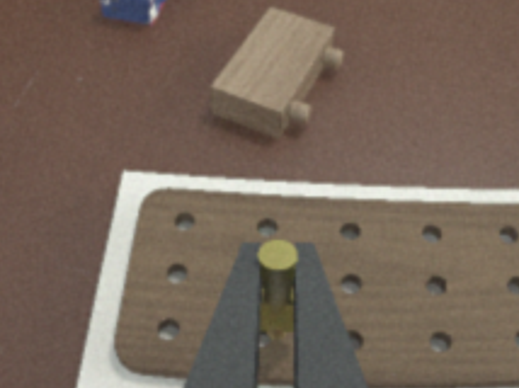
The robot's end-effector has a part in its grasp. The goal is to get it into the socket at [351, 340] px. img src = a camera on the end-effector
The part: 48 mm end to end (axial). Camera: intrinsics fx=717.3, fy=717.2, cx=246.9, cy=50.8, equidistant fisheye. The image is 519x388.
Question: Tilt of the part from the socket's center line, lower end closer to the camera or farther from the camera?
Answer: Farther

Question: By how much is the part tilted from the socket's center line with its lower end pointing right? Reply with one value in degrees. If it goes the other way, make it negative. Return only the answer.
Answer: 1
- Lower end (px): x=276, y=330
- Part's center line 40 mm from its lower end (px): x=277, y=269
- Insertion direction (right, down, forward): [-0.01, 0.73, 0.68]
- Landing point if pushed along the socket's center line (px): x=276, y=335
